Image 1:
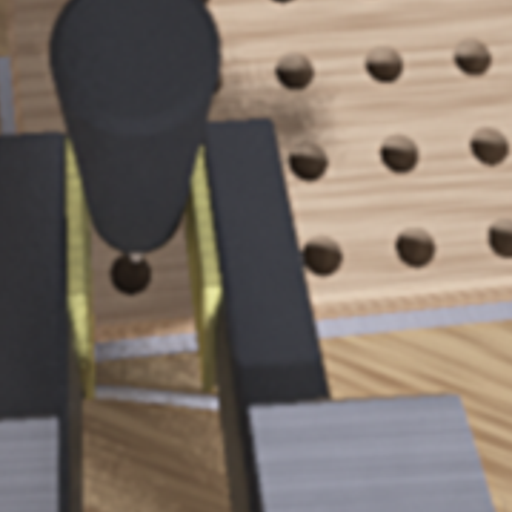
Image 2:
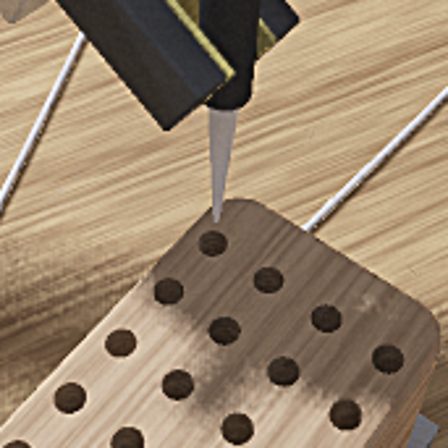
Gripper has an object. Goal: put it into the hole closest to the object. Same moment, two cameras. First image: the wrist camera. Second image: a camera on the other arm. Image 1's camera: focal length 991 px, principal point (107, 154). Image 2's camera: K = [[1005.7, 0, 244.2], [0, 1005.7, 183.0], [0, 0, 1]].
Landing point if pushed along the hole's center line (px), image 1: (130, 265)
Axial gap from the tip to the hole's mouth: 13 mm
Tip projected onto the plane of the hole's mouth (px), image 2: (217, 246)
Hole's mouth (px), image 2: (212, 243)
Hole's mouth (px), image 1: (130, 274)
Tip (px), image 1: (136, 256)
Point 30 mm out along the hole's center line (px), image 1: (146, 253)
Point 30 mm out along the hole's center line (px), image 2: (209, 181)

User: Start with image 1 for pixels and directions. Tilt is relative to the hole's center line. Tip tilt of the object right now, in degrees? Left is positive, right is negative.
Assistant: -5°

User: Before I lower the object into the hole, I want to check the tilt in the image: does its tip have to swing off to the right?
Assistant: No

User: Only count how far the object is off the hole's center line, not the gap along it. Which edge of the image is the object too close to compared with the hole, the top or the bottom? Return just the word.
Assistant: top

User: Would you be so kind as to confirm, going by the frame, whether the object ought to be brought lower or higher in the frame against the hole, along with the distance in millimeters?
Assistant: Lower, 2 mm
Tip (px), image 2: (216, 220)
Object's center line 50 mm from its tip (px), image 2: (224, 88)

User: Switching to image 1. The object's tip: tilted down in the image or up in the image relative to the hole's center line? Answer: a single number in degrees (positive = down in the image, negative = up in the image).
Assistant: 0
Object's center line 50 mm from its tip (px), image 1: (136, 206)

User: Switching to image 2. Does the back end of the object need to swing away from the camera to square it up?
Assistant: No

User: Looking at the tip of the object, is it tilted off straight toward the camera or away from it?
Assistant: Toward
